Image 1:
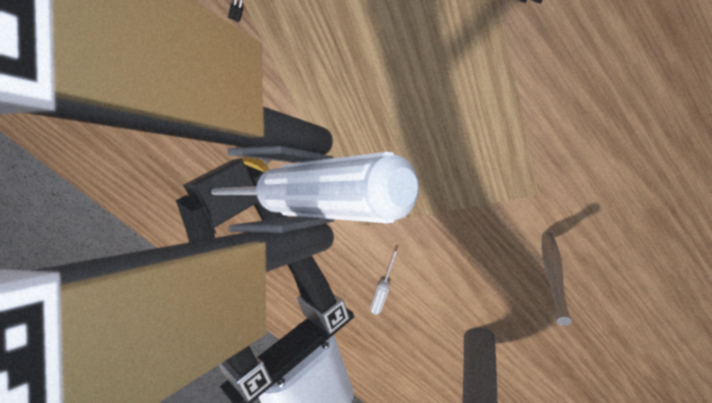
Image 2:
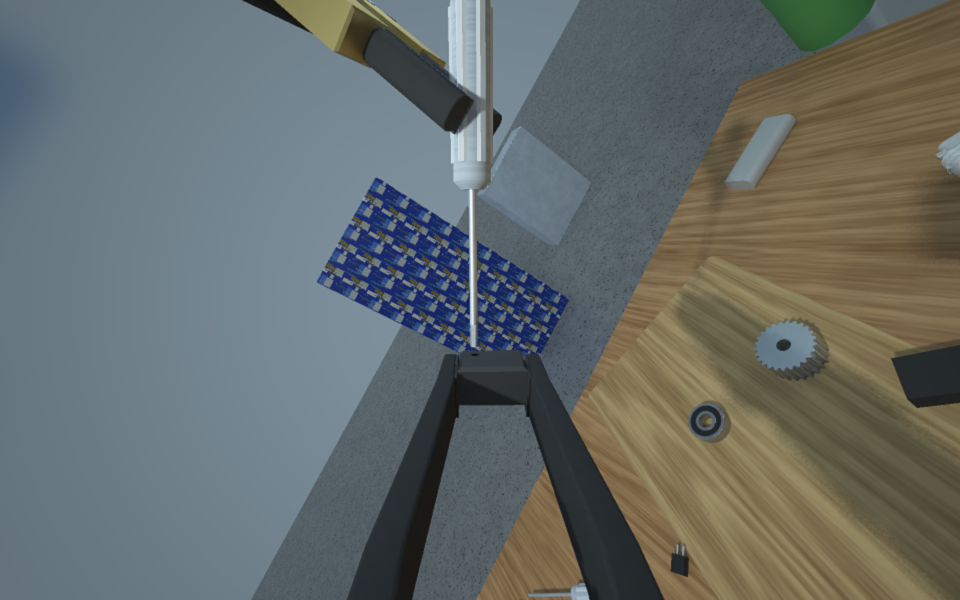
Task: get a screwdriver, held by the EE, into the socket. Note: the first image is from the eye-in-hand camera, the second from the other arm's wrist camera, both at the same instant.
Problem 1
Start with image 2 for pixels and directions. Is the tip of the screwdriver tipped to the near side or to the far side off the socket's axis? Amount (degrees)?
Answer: 0°
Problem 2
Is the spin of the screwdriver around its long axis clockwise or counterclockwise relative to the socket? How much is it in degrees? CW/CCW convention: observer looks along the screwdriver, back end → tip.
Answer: Can't tell exactly from this view: somewhere between 29° clockwise and 6° counterclockwise. I'd look again from closer, or from another side.
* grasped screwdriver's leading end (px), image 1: (214, 191)
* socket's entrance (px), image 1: (212, 190)
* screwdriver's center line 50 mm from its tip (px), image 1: (255, 190)
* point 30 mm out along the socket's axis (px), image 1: (234, 190)
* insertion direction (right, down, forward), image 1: [-0.56, -0.01, 0.83]
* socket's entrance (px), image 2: (475, 354)
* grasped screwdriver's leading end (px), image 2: (474, 346)
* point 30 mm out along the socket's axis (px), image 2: (474, 286)
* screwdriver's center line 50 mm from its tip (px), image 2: (472, 229)
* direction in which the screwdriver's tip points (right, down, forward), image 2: [0.01, 0.98, 0.20]
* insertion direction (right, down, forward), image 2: [0.01, 0.98, 0.20]
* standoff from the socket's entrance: 3.7 mm
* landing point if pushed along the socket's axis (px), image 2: (474, 354)
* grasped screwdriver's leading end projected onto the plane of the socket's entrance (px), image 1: (211, 191)
